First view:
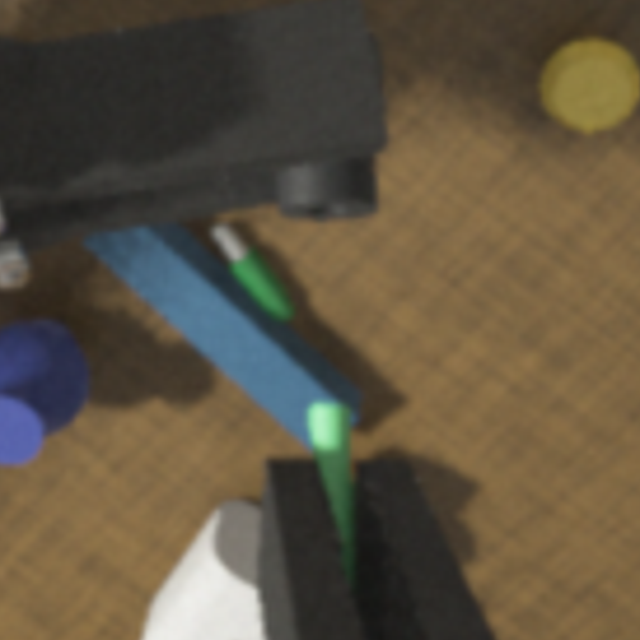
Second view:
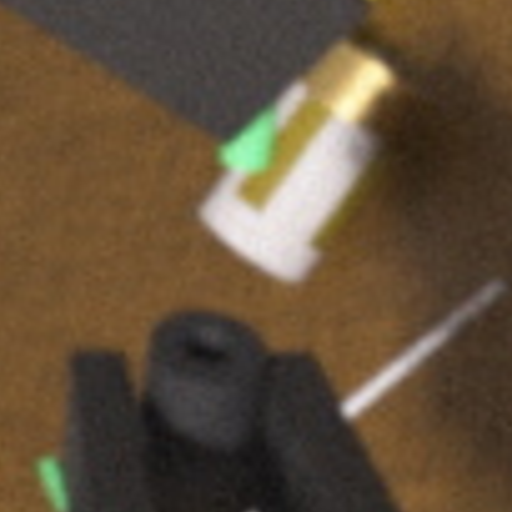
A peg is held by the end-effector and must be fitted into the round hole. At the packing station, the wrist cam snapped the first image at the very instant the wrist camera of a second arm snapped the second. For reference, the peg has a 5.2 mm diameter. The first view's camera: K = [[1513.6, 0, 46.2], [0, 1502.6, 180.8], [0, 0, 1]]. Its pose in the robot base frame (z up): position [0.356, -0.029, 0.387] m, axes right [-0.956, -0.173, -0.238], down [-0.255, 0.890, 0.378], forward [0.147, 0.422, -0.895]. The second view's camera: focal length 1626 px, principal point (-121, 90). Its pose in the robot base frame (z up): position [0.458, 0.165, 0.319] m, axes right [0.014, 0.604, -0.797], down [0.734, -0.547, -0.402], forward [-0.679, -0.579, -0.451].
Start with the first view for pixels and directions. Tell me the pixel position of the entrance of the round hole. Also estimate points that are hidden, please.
(328, 211)

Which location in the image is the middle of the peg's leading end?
(330, 407)

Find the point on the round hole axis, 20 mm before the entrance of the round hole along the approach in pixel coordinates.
(333, 351)

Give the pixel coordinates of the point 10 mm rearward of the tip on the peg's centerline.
(332, 480)

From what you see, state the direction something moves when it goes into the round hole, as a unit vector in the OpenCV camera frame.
[0.00, -0.97, 0.22]

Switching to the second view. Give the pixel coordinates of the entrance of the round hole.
(207, 345)

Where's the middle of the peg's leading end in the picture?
(246, 157)

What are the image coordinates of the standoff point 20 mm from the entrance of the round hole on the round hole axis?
(226, 210)

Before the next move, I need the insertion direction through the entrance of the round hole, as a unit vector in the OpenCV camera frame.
[-0.01, 0.86, 0.51]

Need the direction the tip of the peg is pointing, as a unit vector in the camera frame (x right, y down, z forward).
[-0.01, 0.85, 0.52]

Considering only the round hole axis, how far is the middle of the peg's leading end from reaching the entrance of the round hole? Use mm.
27.7 mm

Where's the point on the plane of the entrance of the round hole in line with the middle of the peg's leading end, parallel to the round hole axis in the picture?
(217, 349)

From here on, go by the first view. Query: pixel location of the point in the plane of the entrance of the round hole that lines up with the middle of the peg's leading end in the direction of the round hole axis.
(322, 213)

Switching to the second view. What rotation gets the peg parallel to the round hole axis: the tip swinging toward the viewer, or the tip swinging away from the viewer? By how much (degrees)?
Can't tell exactly from this view: probably between 23.0° toward and 8.0° away. A closer look or another angle would help.

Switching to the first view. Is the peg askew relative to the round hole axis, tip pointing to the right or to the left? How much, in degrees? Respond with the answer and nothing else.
Right, 0.7°

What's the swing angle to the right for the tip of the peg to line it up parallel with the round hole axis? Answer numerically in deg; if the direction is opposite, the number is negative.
-0.7

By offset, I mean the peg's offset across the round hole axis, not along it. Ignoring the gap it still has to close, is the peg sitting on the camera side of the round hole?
No

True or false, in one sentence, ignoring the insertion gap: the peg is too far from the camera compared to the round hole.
True, it is too far from the camera.
